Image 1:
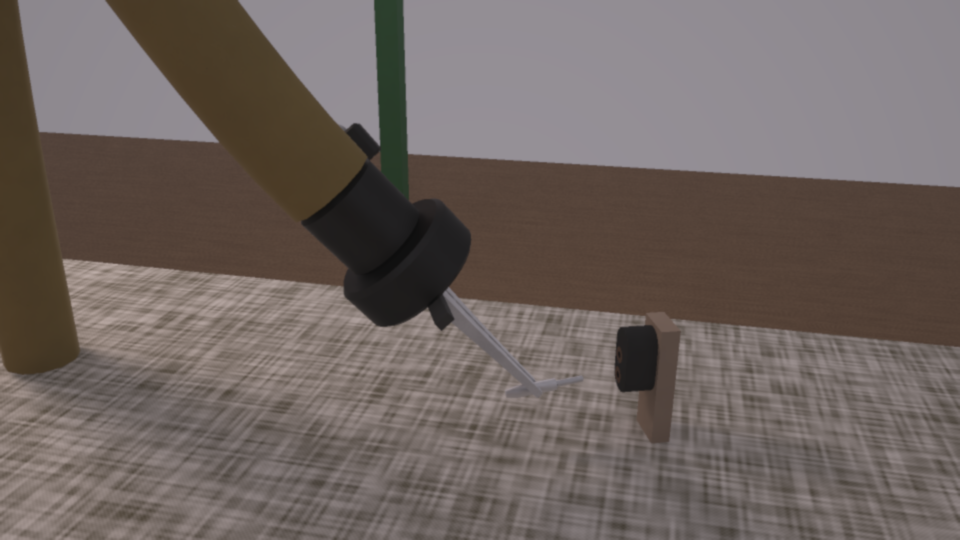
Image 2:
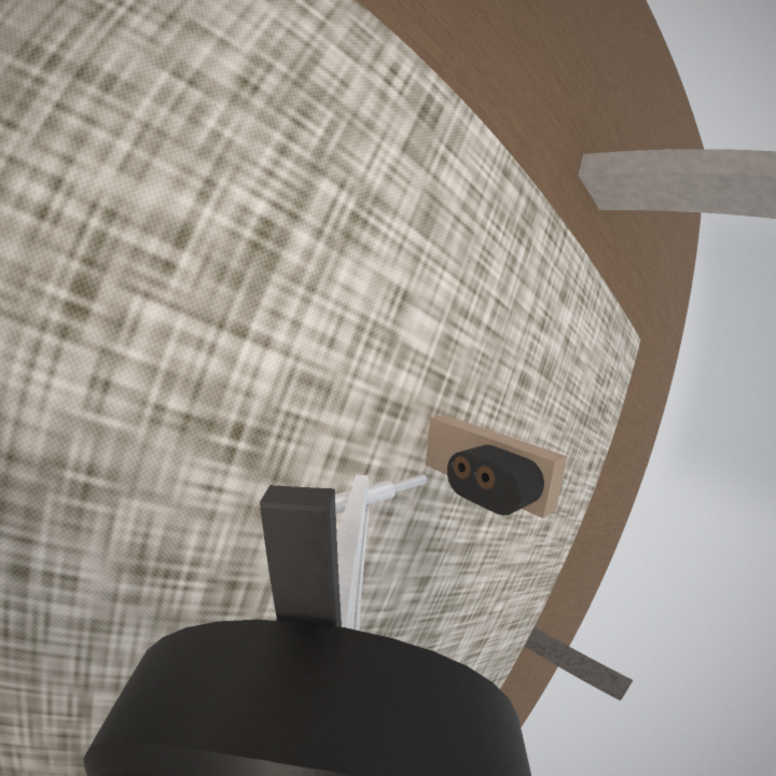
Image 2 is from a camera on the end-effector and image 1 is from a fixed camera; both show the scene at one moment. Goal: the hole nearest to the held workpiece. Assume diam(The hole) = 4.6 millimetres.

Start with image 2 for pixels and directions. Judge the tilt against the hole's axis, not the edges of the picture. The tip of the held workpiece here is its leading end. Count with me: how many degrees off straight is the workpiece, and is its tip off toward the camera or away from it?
7 degrees, toward the camera.
